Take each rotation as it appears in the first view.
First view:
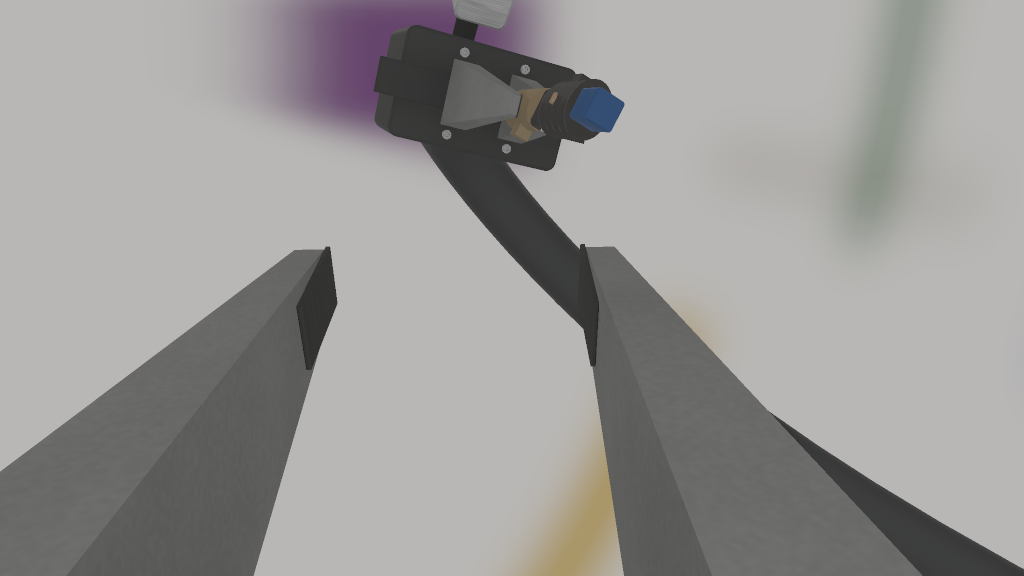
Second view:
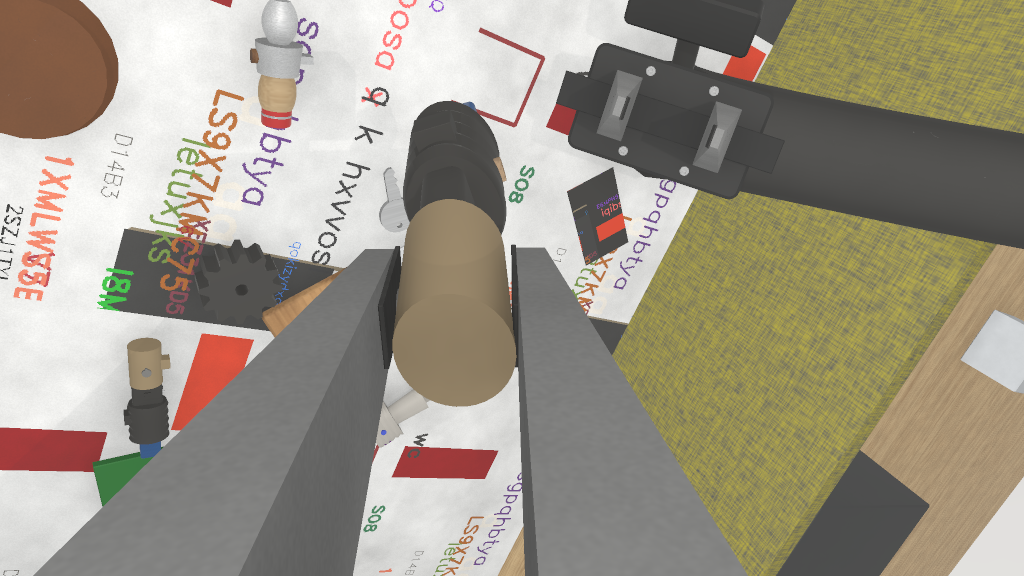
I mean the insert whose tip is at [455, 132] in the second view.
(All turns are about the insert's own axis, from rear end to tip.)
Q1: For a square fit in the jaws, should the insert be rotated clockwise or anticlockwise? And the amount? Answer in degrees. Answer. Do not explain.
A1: anticlockwise, 16°
